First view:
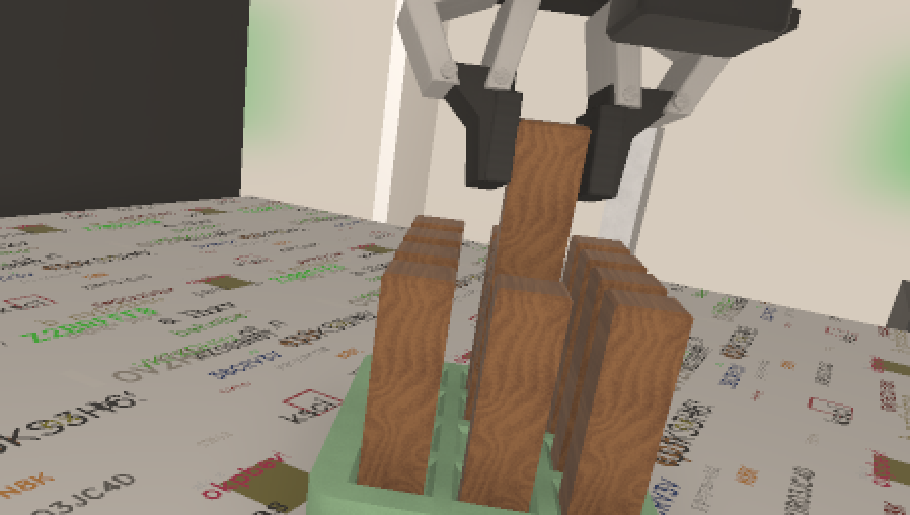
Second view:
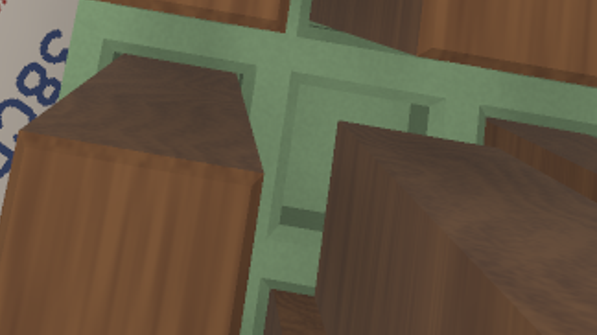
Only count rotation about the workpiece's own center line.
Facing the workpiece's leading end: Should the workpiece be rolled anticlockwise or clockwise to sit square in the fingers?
Clockwise
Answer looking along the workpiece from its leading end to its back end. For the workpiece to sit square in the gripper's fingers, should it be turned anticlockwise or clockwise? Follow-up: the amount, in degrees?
Clockwise, 10 degrees
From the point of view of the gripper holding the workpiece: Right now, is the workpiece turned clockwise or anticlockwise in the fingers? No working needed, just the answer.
Clockwise
